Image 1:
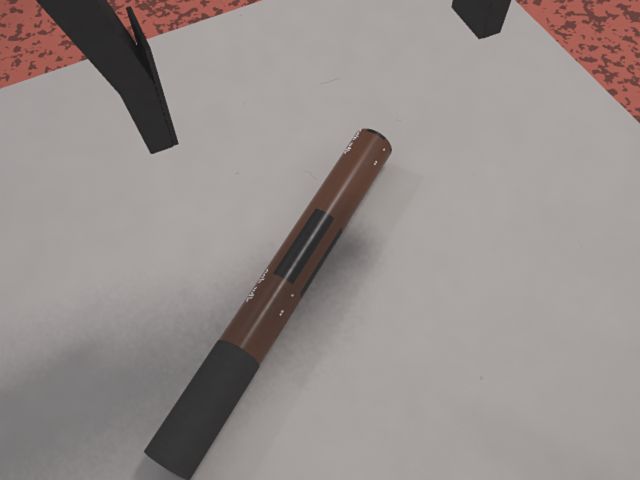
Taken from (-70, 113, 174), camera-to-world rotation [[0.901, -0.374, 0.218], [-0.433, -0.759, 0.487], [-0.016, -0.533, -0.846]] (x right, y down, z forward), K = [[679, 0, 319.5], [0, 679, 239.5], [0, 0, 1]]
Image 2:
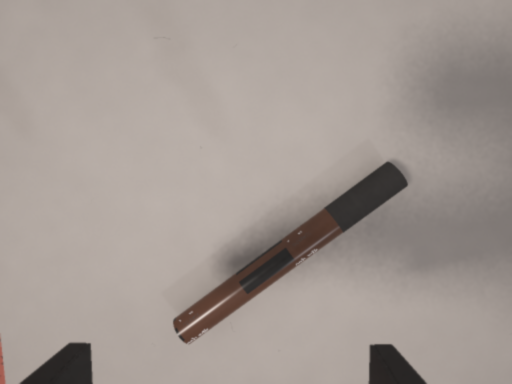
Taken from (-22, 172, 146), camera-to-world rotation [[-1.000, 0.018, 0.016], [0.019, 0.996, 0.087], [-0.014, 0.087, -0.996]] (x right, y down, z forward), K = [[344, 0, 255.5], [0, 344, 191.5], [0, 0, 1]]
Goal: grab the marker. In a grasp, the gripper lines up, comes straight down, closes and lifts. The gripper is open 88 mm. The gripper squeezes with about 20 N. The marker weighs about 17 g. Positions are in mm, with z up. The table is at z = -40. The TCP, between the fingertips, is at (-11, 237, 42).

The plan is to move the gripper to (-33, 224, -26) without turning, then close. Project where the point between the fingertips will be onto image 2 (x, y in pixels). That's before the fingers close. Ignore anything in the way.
(283, 263)

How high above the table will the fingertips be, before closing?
14 mm

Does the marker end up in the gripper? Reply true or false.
false

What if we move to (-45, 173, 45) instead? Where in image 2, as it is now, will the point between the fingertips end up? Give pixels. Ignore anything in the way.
(338, 162)

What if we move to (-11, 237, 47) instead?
(228, 376)
